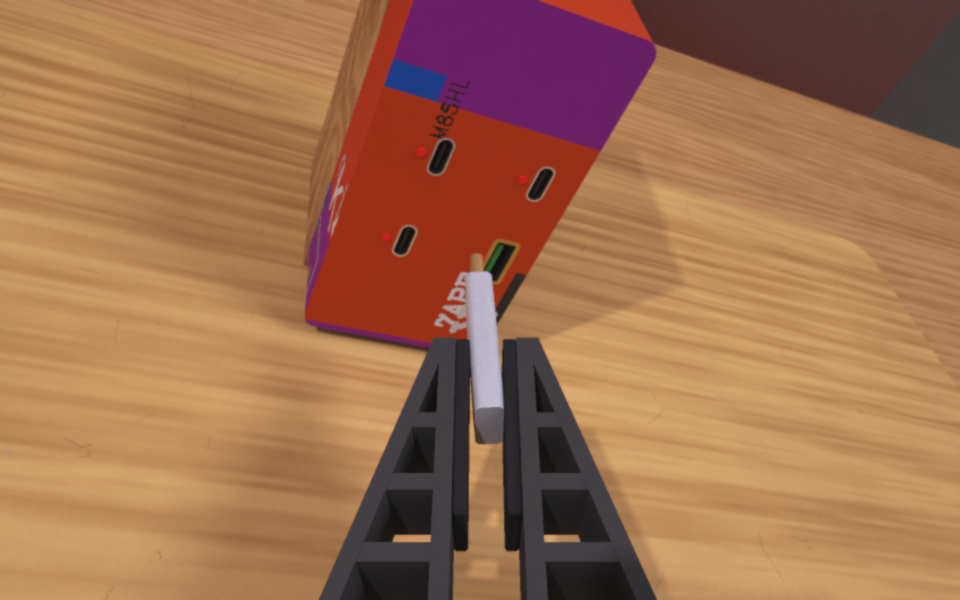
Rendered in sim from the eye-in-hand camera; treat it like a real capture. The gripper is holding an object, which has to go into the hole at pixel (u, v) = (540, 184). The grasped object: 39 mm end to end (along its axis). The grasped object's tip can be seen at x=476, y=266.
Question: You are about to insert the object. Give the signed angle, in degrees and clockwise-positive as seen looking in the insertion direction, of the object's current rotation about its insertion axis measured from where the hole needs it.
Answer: -22°
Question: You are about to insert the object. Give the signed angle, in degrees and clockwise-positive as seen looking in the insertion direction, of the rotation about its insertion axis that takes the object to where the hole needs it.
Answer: +22°
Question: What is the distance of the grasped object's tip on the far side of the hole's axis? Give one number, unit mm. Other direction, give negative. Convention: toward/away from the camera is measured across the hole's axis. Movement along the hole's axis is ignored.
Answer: 3
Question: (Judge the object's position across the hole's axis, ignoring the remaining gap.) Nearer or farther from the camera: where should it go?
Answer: nearer
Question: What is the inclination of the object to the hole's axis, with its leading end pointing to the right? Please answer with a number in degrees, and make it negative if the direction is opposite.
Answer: 3
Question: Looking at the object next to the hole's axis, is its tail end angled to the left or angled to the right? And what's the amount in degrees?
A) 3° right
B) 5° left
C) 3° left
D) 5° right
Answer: C
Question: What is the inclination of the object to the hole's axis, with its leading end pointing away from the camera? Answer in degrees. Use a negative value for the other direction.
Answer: -2
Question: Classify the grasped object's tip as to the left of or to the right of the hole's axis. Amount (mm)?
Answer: left, 17 mm
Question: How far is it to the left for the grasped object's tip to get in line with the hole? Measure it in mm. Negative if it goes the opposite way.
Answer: -17
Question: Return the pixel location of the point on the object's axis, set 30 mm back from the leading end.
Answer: x=485, y=383
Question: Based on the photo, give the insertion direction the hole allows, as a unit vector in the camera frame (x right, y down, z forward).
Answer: [-0.10, -0.71, 0.69]
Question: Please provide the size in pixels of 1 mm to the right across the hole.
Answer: 4.5
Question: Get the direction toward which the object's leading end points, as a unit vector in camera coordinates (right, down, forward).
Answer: [-0.06, -0.74, 0.67]
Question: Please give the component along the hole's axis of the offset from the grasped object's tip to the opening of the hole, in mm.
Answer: 19 mm
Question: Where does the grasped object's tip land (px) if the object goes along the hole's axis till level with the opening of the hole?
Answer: x=468, y=208
